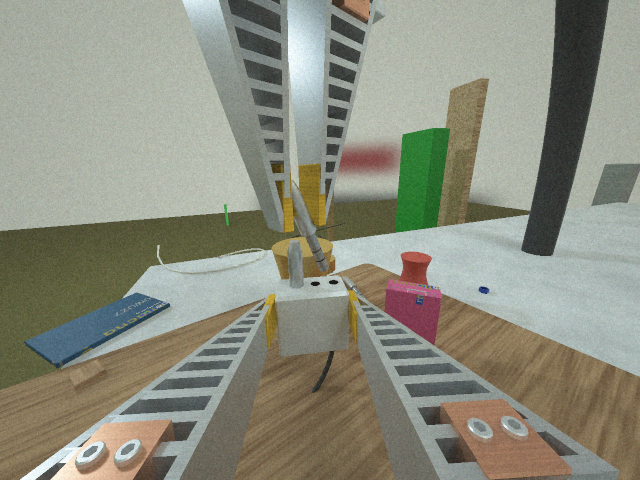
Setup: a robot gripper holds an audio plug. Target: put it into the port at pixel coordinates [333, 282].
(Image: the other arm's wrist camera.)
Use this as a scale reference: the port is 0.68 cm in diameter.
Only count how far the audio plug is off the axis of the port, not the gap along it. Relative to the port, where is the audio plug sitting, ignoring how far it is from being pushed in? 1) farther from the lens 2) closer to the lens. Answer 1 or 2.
2
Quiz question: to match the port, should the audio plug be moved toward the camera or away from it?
Away from it
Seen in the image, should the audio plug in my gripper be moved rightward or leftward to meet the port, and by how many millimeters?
Rightward, 5.8 mm
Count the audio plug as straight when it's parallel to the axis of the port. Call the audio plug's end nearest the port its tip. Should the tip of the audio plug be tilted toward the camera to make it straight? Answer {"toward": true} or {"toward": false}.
{"toward": true}
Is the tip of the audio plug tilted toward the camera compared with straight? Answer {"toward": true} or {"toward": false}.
{"toward": false}
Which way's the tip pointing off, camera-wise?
Away from the camera.
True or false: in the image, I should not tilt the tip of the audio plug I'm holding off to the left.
False
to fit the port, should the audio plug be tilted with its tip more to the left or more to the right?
left
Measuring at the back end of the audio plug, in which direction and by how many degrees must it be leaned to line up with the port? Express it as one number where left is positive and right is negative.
-17°
